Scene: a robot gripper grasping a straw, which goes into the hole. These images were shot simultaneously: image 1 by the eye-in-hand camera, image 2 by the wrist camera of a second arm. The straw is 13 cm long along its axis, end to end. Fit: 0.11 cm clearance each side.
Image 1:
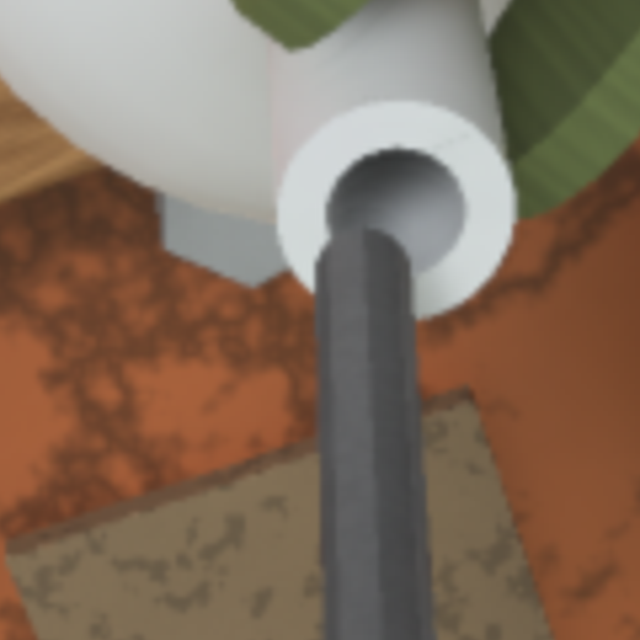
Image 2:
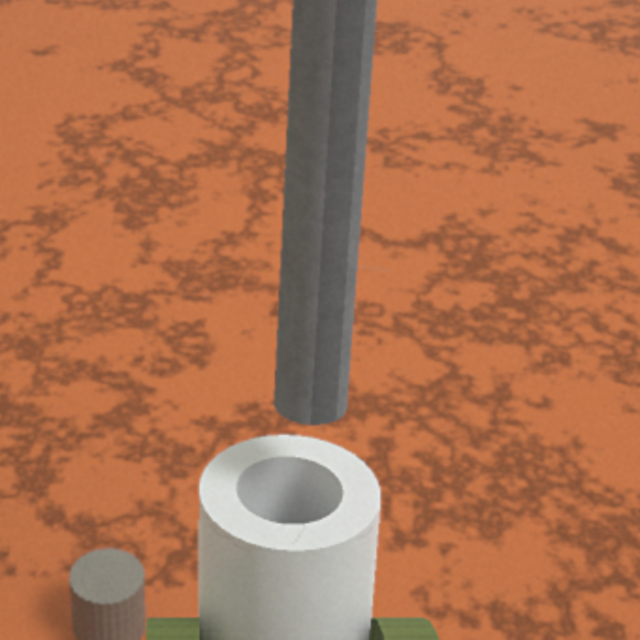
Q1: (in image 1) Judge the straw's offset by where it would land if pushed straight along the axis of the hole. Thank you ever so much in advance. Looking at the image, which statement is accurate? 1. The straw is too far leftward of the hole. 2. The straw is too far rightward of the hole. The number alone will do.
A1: 1
